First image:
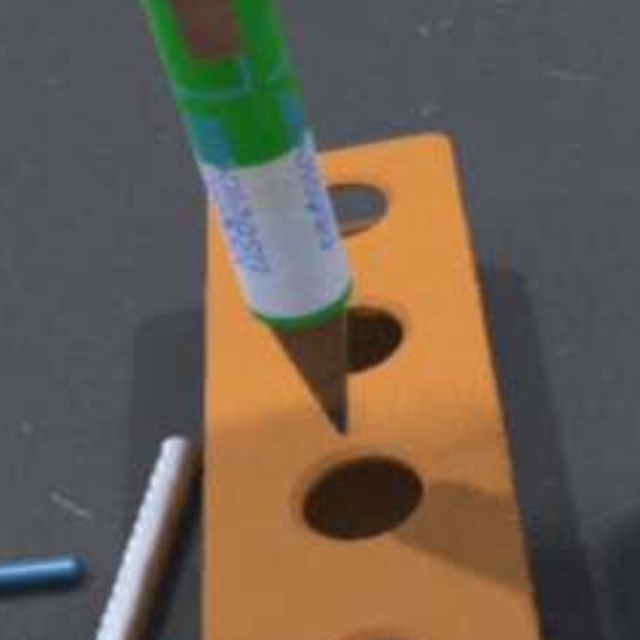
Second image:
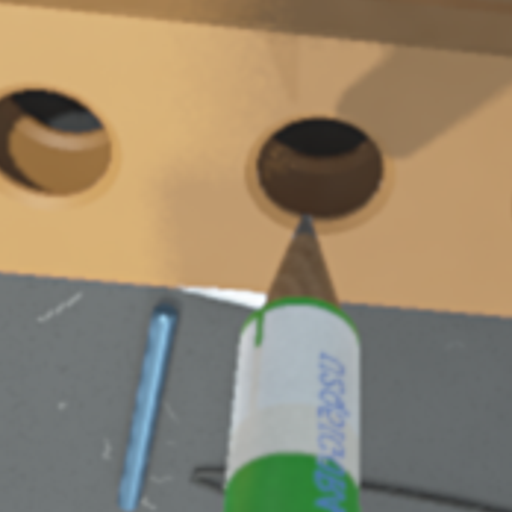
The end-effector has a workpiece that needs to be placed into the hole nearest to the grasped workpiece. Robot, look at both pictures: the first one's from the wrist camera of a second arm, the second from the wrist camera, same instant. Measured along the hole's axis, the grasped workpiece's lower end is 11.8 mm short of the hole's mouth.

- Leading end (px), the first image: [343, 432]
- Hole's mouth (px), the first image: [360, 491]
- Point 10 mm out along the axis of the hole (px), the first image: [347, 447]
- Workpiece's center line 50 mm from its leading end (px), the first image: [261, 170]
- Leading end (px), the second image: [305, 218]
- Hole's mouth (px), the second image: [320, 175]
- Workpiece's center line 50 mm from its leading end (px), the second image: [294, 461]
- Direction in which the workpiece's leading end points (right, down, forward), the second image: [0.00, -0.63, 0.78]
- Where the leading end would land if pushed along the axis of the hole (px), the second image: [307, 175]
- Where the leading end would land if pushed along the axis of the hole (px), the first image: [359, 483]
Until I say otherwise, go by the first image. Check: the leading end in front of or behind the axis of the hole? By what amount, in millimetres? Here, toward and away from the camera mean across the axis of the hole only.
Behind, 2.0 mm
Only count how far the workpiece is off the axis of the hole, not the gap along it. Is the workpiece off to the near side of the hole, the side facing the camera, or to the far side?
far
